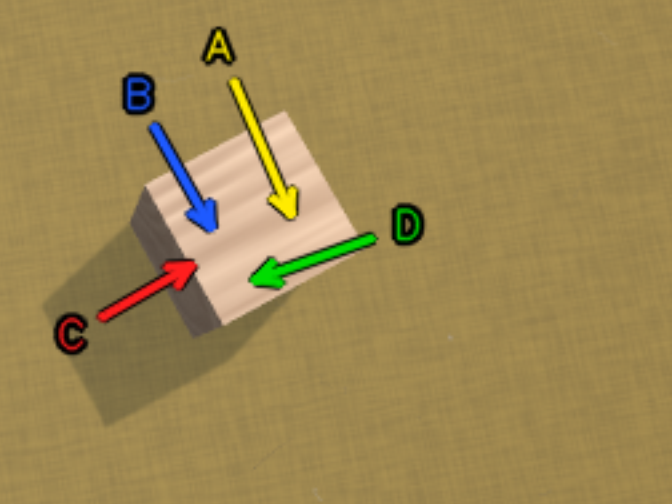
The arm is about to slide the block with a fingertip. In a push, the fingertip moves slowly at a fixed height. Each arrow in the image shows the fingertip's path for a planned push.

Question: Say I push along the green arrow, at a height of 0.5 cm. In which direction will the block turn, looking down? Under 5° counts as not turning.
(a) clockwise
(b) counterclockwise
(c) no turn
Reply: a

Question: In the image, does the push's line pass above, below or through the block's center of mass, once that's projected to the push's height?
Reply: Below it

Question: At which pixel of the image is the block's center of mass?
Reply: (235, 234)

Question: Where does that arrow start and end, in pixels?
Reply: From (371, 238) to (255, 279)
